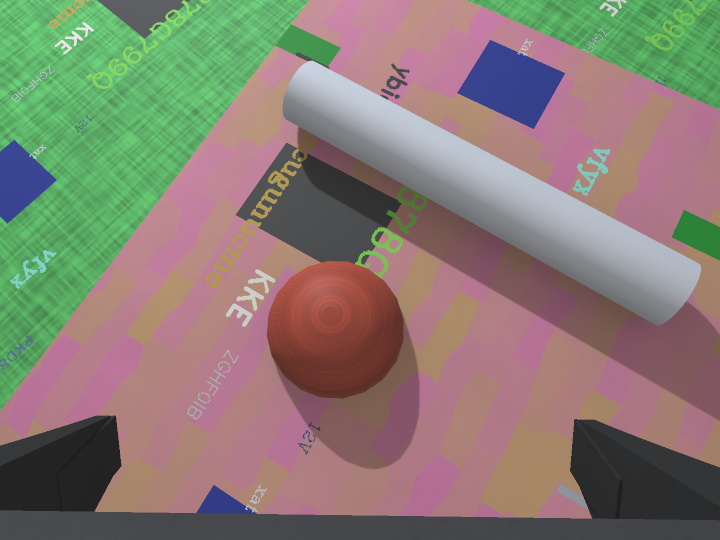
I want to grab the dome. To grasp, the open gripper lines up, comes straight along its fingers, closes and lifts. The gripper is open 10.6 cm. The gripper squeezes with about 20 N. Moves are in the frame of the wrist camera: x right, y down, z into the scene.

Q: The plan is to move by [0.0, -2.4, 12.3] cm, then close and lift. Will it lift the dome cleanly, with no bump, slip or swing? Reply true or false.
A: true
